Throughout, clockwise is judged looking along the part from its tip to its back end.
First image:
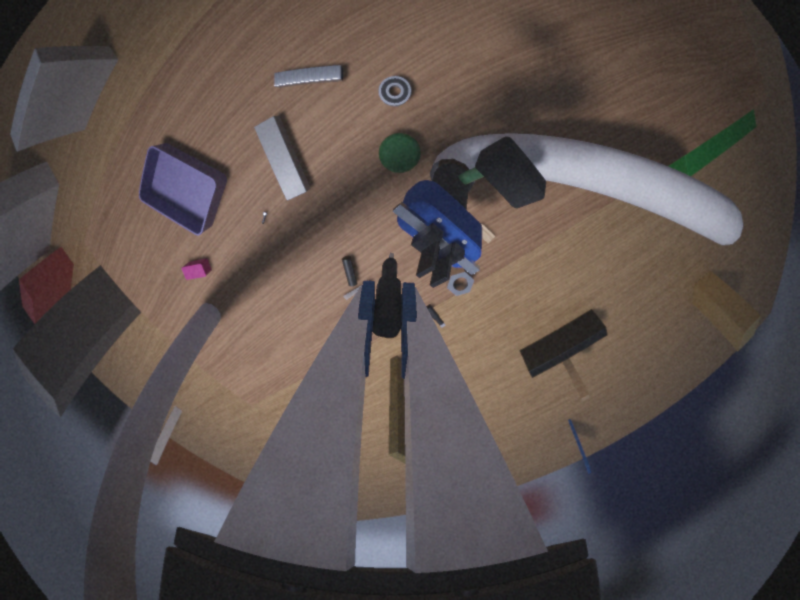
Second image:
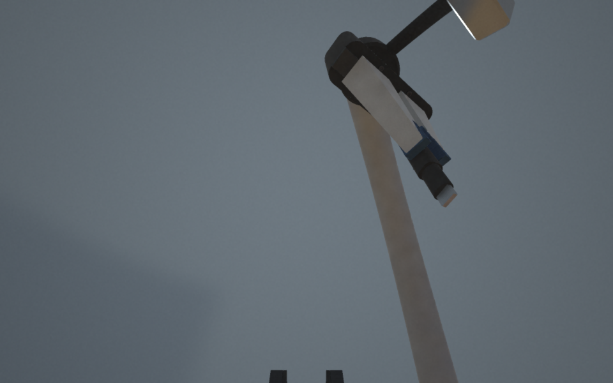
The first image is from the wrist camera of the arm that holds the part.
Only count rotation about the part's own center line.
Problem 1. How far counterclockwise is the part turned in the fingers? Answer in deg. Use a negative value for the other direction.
+15.2
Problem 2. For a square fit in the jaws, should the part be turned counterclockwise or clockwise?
clockwise
